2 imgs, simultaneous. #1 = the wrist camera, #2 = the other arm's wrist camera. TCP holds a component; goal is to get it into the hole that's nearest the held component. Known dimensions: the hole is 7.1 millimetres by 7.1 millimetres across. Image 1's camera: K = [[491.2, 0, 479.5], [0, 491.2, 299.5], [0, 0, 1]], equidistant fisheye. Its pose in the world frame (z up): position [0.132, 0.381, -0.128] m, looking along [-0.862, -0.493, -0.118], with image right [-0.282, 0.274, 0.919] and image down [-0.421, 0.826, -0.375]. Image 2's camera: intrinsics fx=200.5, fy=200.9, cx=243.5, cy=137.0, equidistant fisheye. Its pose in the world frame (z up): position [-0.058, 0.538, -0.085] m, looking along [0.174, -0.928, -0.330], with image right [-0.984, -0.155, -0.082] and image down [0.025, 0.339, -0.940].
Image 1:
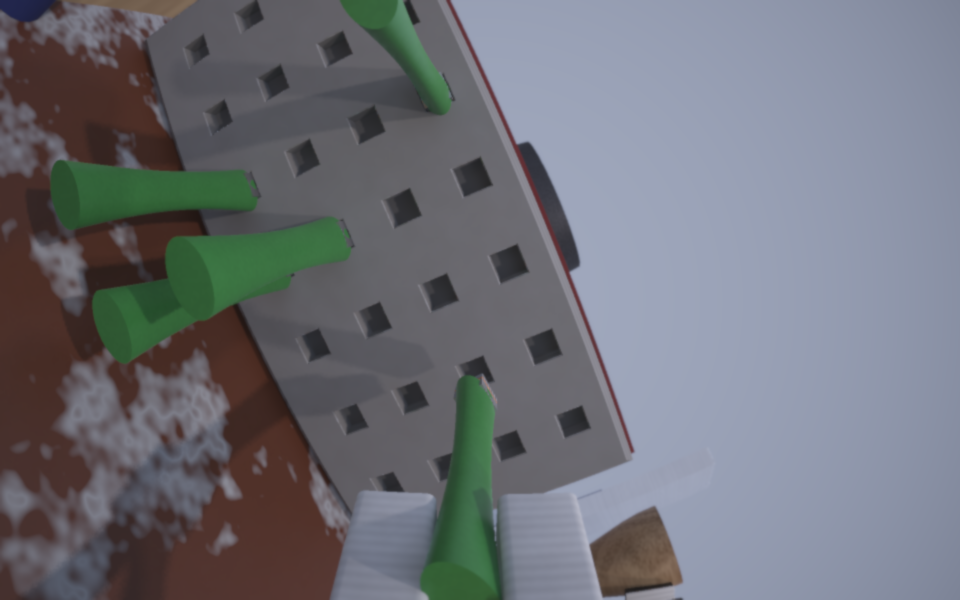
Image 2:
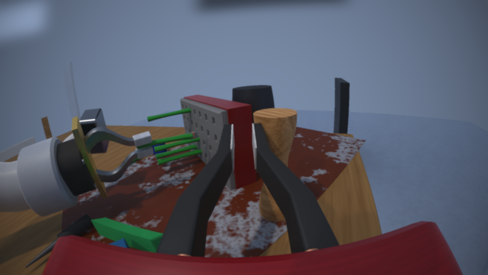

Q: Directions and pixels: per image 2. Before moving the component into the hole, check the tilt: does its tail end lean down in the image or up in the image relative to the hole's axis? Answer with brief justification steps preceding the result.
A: Tip at (197, 134)
50 mm back along its center line: (152, 142)
If it were straight, that would be at (152, 145)
The difference has a component of 3.0 px up in the image
At about 0.96 px/mm, that's 3.0 / 0.96 = 3.1 mm
Its tail end leans asin(3.1 / 50) = 4° that way, so its tip points down in the image
Answer: up

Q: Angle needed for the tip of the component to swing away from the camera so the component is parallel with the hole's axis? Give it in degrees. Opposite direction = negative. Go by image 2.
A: 1

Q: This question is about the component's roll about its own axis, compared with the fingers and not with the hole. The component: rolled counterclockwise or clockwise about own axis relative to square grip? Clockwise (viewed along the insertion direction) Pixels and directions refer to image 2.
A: counterclockwise
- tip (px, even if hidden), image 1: (476, 390)
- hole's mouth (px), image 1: (474, 373)
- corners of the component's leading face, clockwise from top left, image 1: (460, 385), (481, 375), (492, 394), (471, 405)
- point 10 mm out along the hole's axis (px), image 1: (472, 388)
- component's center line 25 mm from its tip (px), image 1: (473, 436)
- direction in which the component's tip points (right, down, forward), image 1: [0.01, -0.14, 0.99]
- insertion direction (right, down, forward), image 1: [0.04, -0.20, 0.98]
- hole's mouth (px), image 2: (208, 133)
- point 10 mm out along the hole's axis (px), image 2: (199, 135)
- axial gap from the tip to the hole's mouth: 13.0 mm
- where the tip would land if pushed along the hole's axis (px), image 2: (207, 132)
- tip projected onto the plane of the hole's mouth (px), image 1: (479, 370)
